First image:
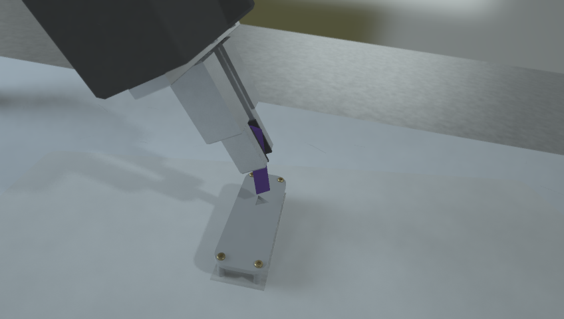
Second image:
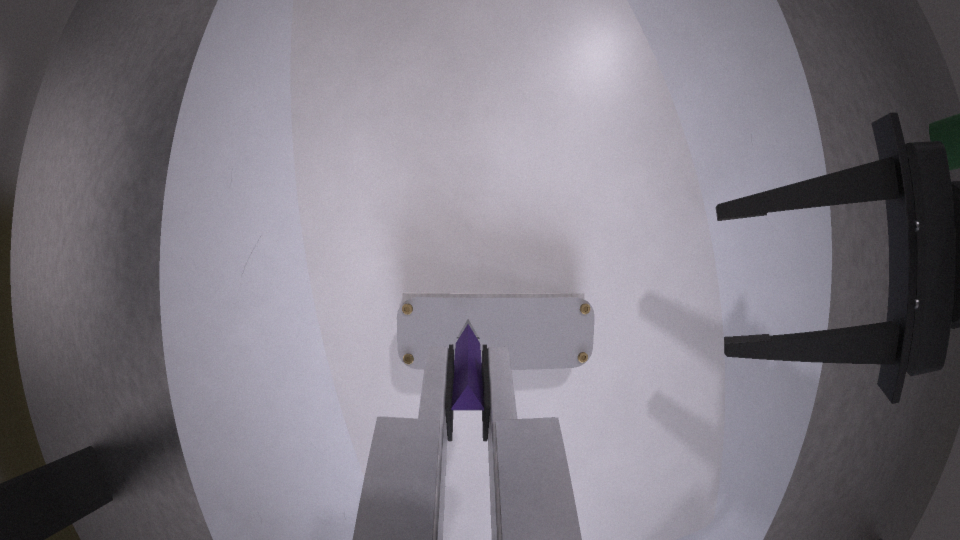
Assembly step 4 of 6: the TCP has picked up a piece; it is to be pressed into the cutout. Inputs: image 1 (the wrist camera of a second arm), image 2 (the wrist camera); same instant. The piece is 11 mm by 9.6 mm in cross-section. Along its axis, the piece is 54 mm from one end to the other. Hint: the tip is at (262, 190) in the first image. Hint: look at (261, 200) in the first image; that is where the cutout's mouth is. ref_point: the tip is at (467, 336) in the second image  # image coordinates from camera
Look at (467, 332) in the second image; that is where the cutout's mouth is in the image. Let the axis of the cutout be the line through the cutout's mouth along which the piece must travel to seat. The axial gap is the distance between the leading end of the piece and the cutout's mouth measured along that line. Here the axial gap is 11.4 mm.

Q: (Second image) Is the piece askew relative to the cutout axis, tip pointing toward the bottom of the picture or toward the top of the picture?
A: up

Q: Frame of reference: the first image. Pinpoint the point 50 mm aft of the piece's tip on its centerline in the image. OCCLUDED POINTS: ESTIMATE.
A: (253, 133)

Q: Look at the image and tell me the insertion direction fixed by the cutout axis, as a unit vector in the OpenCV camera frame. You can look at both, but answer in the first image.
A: [-0.10, 0.80, 0.59]

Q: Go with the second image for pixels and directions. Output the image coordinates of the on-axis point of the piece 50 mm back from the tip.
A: (467, 396)

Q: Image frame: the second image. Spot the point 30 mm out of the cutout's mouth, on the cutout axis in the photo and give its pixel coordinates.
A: (467, 346)

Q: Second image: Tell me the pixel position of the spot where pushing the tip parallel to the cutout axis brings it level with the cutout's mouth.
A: (468, 331)

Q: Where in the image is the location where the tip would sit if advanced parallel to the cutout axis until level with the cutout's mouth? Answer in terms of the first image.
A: (261, 200)

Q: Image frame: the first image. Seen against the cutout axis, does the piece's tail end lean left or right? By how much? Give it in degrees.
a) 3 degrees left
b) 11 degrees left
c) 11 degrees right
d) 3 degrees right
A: b

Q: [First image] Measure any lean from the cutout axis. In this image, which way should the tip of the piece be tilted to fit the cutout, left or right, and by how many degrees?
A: Left, 11 degrees
